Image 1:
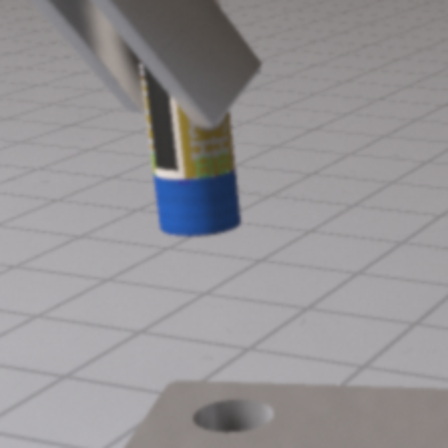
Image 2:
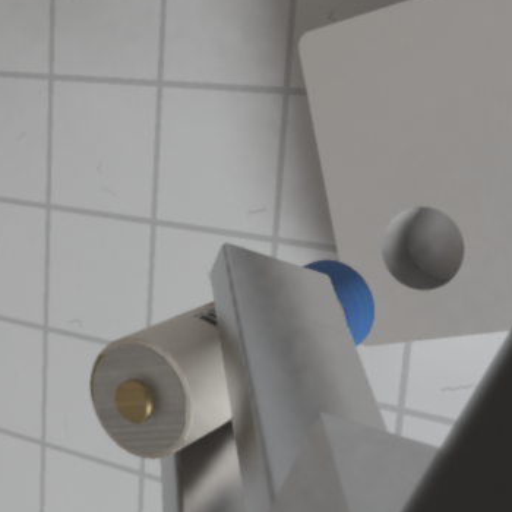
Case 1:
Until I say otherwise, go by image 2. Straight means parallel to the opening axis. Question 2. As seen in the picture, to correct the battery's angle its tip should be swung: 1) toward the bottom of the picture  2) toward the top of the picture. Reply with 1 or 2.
1
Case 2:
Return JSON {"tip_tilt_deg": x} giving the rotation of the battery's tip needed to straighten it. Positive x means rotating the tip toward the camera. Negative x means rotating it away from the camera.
{"tip_tilt_deg": -2}
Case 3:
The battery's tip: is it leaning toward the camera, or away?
toward
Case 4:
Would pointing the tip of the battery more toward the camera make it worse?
Yes
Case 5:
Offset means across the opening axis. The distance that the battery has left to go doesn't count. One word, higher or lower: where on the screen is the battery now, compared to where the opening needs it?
lower
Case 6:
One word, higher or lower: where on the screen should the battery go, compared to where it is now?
higher
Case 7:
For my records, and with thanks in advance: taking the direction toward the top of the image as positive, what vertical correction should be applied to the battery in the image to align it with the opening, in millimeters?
+3.2 mm
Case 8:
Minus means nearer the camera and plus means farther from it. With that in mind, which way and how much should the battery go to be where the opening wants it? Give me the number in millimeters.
-3.0 mm
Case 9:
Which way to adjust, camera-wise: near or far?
Near.
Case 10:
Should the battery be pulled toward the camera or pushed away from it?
pulled
